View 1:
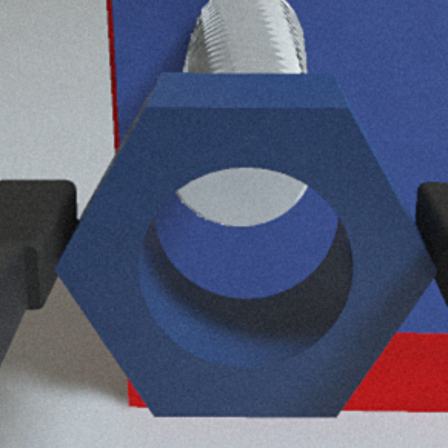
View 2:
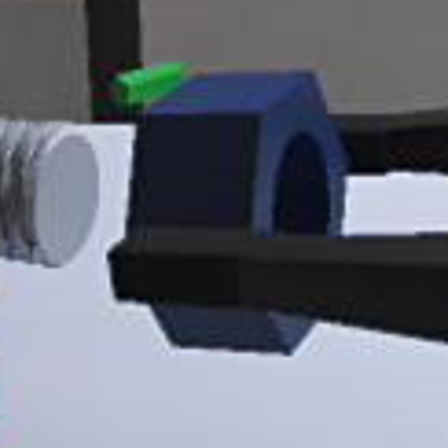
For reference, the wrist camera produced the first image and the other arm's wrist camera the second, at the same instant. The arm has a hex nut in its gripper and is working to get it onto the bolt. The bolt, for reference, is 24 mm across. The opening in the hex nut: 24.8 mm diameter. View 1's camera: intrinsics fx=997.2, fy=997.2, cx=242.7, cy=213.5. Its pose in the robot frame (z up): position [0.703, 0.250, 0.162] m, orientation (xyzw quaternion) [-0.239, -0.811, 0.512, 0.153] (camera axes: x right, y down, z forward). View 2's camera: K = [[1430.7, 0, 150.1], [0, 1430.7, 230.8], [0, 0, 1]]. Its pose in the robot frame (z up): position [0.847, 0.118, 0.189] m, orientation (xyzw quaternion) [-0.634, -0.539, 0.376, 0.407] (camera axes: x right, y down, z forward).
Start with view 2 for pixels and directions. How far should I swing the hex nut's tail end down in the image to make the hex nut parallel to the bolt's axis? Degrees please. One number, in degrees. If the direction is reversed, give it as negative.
7
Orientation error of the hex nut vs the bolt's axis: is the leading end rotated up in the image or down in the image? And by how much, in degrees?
7° down
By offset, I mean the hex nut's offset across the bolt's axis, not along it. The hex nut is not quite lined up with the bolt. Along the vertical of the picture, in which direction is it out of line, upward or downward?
Upward
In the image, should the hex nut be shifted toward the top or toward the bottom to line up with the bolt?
Toward the bottom
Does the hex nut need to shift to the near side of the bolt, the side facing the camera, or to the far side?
near
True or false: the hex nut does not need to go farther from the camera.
True
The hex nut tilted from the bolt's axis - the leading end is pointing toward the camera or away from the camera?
away
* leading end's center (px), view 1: (246, 214)
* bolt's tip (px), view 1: (239, 161)
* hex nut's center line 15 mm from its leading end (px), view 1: (246, 254)
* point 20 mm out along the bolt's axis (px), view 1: (235, 217)
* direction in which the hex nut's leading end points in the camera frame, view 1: [0.01, -0.32, 0.95]
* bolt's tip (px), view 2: (68, 198)
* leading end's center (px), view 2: (182, 208)
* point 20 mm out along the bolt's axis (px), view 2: (178, 215)
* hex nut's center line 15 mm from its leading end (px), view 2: (269, 210)
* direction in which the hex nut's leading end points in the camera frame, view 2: [-0.89, -0.03, 0.45]
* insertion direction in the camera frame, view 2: [-0.89, -0.14, 0.42]
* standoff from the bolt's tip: 20.1 mm
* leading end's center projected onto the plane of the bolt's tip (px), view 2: (72, 192)
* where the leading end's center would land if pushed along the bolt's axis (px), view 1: (249, 157)
